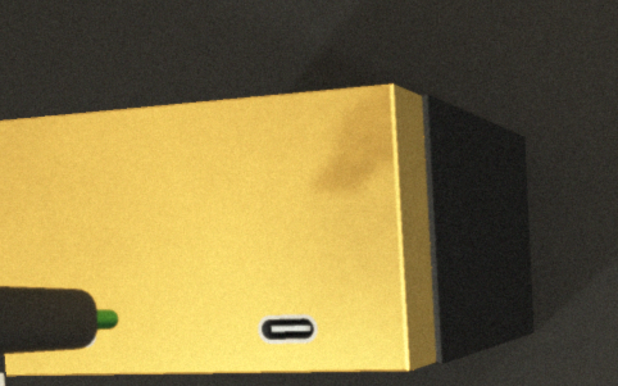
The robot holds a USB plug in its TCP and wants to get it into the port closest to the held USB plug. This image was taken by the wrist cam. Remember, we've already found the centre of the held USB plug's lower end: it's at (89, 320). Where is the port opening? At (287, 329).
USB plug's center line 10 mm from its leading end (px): (21, 321)
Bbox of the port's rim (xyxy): [261, 318, 314, 339]
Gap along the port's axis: 24.4 mm
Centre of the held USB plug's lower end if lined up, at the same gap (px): (167, 348)
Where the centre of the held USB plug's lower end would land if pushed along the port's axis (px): (222, 306)
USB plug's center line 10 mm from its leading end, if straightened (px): (13, 328)
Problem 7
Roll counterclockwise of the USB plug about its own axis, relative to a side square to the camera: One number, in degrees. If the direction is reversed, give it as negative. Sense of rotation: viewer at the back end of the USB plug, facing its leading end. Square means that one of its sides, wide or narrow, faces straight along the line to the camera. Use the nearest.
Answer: 2.4
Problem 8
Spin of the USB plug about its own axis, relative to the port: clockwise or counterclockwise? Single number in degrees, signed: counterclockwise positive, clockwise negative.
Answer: 1.5
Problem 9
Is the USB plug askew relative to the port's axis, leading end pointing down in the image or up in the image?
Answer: Down
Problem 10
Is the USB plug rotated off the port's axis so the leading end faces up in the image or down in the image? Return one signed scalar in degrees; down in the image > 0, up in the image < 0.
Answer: 3.6
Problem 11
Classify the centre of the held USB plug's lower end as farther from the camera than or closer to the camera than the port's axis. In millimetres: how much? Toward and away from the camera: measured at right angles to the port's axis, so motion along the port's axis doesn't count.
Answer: Farther, 10.7 mm
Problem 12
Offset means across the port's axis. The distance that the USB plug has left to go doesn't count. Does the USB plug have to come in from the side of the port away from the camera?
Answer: Yes
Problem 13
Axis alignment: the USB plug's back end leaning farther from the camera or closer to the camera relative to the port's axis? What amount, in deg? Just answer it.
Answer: Closer, 6.5 degrees
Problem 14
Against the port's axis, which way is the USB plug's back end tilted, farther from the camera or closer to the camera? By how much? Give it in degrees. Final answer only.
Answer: Closer, 6.5 degrees
